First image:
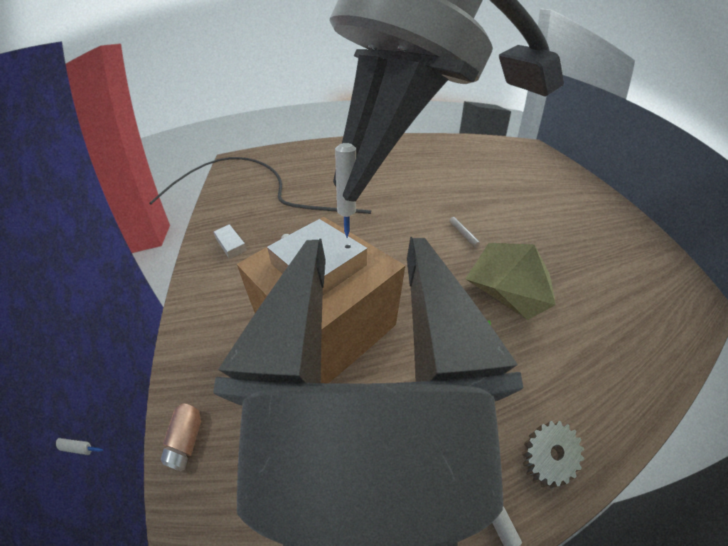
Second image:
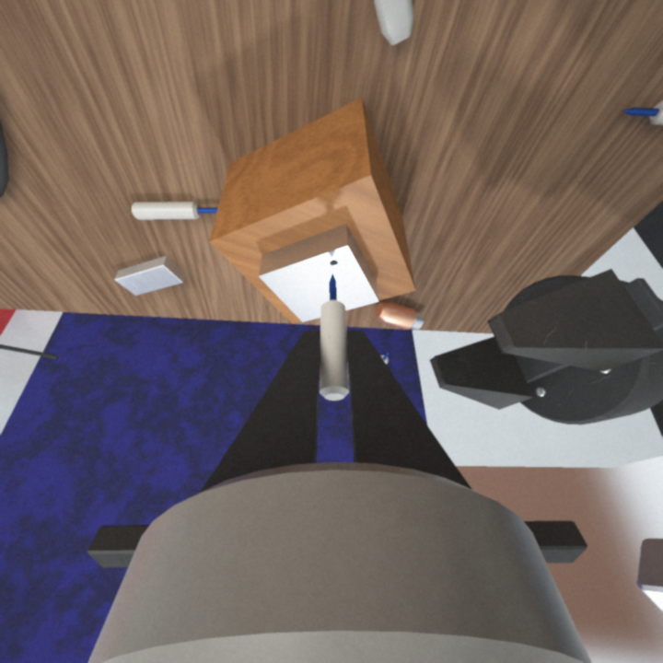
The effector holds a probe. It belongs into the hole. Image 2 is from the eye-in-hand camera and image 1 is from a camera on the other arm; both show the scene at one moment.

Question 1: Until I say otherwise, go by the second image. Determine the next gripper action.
Move the probe 0.7 mm right. Then guide it straight in.
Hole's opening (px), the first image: [347, 246]
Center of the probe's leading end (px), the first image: [347, 237]
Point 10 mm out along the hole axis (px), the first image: [347, 233]
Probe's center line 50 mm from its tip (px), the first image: [345, 165]
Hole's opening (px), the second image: [333, 263]
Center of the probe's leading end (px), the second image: [332, 273]
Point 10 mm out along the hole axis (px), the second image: [334, 278]
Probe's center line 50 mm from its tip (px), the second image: [333, 368]
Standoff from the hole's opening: 6.3 mm
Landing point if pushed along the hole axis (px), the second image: [332, 263]
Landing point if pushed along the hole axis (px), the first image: [347, 245]
